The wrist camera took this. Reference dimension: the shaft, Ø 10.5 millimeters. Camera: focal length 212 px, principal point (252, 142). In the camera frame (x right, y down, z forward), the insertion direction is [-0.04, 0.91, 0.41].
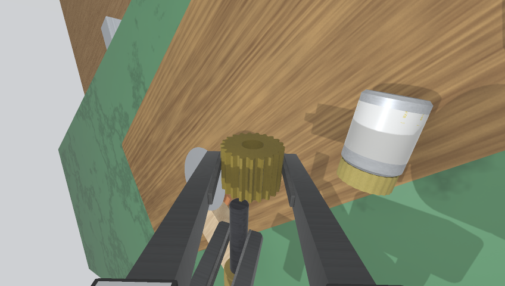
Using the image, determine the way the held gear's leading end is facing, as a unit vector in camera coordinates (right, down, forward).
[-0.04, 0.91, 0.41]
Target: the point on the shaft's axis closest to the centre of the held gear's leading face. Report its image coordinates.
(239, 185)
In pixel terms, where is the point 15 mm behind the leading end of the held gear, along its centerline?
(252, 158)
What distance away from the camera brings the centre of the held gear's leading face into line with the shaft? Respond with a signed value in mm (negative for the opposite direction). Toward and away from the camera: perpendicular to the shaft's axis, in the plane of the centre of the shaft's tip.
-2
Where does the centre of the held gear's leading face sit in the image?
(251, 183)
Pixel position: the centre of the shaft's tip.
(239, 203)
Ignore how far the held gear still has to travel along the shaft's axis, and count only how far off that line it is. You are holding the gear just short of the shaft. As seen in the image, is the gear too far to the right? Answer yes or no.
Yes
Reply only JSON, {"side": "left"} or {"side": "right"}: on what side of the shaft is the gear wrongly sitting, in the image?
{"side": "right"}
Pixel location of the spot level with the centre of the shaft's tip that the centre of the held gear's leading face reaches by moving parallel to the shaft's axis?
(250, 201)
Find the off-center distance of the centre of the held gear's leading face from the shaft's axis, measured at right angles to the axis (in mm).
6 mm
